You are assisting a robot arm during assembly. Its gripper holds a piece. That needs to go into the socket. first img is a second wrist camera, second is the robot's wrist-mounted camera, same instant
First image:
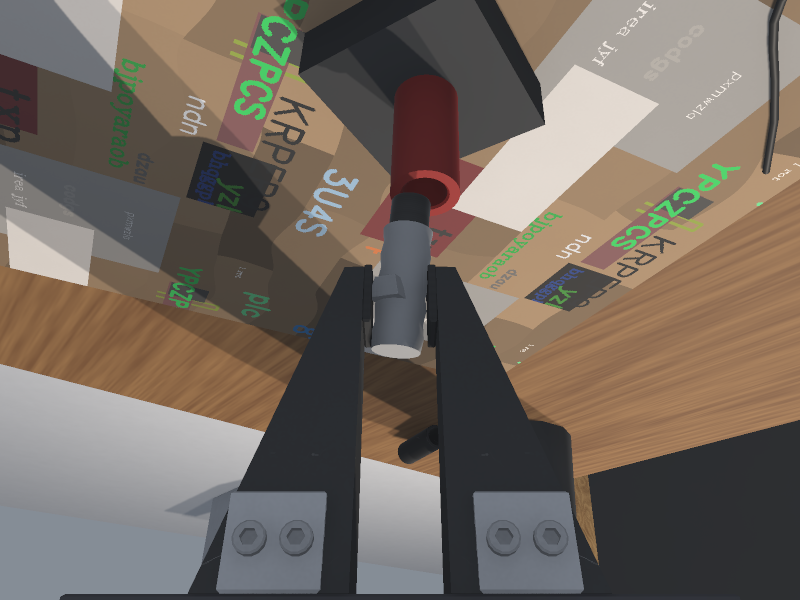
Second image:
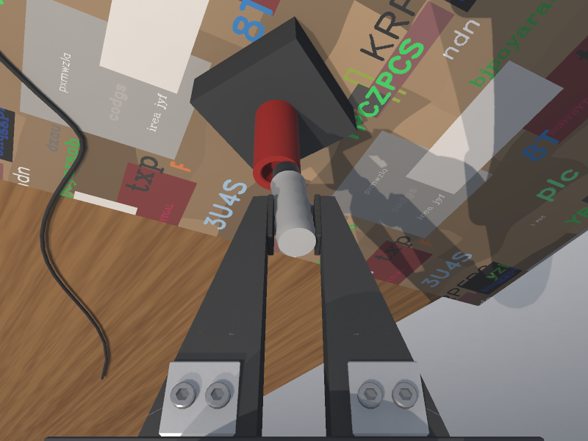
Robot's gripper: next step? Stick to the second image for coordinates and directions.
Swing the piece's back end 4 deg left and 11 deg to the far side, pivoting on its tip. Shift the piece 3.4 mm left and 1.8 mm to the far side. Then slide it straight in.
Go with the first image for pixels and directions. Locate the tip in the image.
[411, 201]
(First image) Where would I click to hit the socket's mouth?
[425, 194]
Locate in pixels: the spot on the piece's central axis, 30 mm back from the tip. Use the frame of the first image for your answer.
[399, 312]
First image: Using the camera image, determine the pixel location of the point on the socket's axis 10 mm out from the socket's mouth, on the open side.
[424, 226]
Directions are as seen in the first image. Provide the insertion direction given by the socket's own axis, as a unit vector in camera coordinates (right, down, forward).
[0.03, -0.86, 0.52]
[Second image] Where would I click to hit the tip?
[286, 172]
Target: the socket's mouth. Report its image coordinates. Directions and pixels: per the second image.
[276, 174]
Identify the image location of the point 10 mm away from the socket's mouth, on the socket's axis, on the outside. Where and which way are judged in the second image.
[277, 193]
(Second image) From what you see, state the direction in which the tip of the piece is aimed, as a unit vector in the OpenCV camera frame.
[-0.10, -0.61, 0.78]
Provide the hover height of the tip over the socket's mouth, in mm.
1.0 mm
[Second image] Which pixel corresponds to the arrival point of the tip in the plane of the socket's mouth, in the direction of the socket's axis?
[286, 170]
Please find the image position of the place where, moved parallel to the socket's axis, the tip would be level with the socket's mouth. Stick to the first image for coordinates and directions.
[411, 198]
